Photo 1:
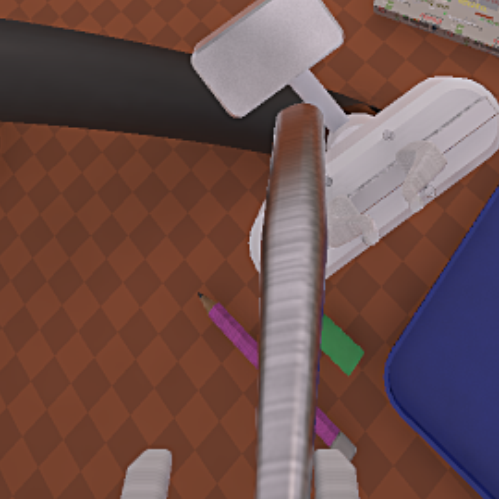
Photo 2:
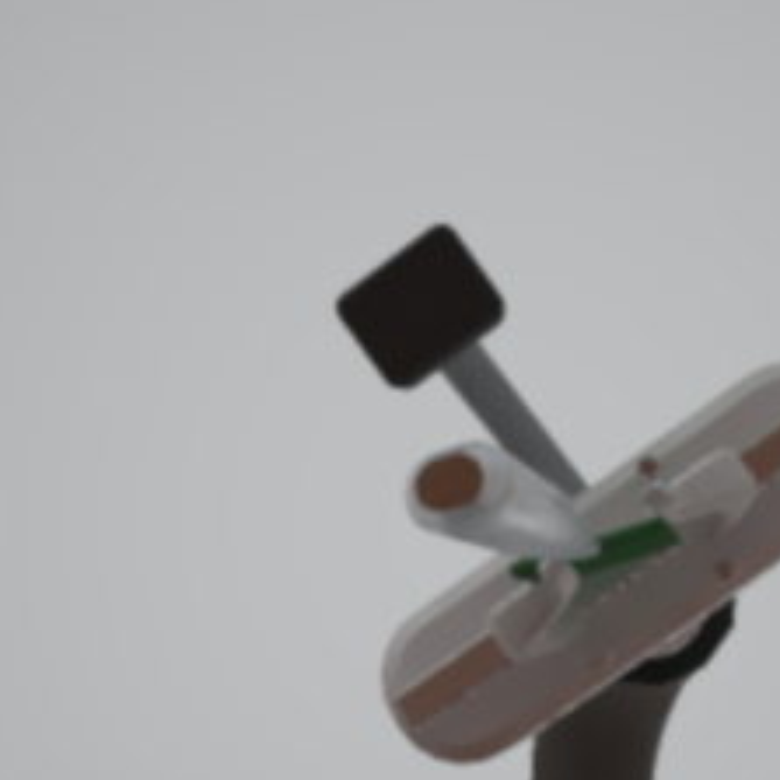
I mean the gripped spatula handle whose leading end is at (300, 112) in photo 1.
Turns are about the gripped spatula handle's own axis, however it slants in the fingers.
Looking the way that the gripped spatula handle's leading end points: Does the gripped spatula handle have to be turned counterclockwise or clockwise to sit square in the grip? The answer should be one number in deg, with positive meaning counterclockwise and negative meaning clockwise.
-18
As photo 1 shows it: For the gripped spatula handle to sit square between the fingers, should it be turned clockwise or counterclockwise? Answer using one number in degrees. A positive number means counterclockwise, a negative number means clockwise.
-18
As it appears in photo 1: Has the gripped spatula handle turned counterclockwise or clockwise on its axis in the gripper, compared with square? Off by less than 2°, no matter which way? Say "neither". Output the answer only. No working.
Counterclockwise
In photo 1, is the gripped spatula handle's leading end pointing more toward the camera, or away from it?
Away
